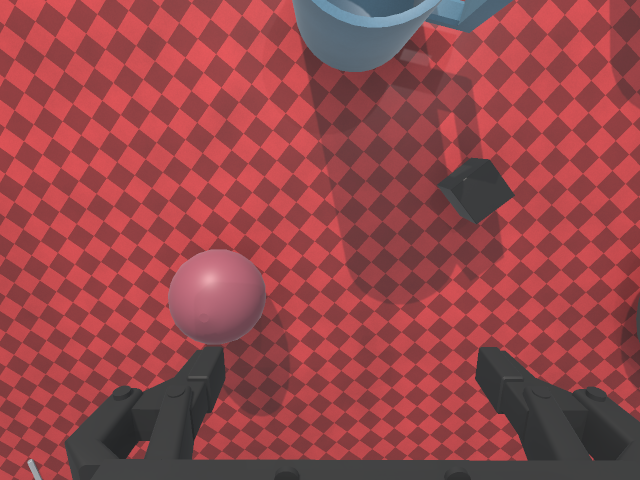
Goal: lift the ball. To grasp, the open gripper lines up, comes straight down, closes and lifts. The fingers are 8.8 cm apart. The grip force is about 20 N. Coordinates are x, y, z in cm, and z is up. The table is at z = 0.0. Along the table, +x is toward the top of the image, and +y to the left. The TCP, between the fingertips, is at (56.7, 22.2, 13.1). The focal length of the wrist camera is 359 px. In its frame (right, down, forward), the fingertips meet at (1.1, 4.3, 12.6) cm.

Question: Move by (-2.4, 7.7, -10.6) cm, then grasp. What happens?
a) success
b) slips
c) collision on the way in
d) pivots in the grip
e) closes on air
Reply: a

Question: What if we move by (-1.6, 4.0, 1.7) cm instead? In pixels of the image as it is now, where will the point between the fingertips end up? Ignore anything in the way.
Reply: (228, 437)

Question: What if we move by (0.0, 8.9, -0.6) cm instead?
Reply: (106, 352)

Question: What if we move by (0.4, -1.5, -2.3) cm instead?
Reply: (383, 322)

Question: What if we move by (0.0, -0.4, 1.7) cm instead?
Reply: (367, 396)

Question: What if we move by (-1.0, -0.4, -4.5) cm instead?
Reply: (350, 326)

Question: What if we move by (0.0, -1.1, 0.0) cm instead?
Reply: (381, 363)

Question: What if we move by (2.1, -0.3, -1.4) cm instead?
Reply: (355, 291)
